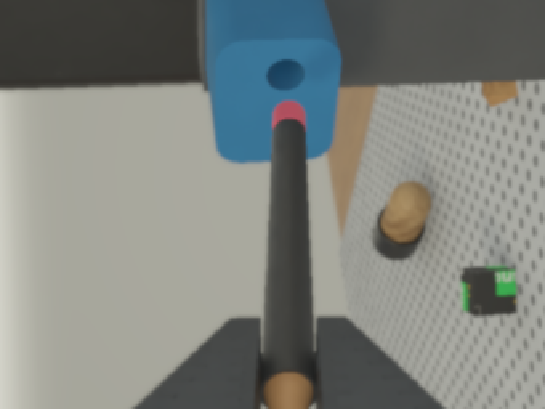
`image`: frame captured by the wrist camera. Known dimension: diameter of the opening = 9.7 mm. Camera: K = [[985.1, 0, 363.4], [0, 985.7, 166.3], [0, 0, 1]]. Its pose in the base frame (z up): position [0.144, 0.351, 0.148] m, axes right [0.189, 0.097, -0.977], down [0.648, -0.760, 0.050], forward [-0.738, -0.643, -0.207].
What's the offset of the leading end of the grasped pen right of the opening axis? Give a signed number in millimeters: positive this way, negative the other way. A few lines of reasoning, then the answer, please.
Leading end at (289, 114), opening at (285, 75)
Gap along the axis ≈ 15.9 mm
Pushed straight in, it lands at (280, 76)
Its miss has a component of 4.9 px left
Scale that way ≈ 3.98 px/mm
Offset = 4.9 / 3.98 = 1.2 mm
=> -1.2

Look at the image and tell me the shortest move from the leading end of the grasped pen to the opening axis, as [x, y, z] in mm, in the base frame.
[0.0, 0.2, -1.2]

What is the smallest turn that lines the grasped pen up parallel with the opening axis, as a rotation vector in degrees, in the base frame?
[0, 8, -18]

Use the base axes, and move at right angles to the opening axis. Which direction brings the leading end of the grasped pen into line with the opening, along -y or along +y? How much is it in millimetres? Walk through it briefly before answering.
Move right ≈ 1.2 mm, along [0.00, 0.22, -0.98]
Move farther from the camera ≈ 0.1 mm, along [0.00, -0.98, -0.22]
y: 1.2 × 0.22 + 0.1 × -0.98 = 0.2 mm
=> 0.2 mm +y

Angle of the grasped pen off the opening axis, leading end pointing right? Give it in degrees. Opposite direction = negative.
4

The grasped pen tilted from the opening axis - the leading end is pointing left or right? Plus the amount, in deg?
4° right

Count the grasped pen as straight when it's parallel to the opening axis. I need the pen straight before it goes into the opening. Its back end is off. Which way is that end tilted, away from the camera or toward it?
Toward the camera.

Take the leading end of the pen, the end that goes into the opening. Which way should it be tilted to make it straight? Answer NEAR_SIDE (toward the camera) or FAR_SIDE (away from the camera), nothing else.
NEAR_SIDE
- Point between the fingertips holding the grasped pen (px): (288, 360)
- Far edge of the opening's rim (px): (288, 90)
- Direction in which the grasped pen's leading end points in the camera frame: [-0.07, -0.38, 0.92]
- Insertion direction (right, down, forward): [-0.19, -0.65, 0.74]
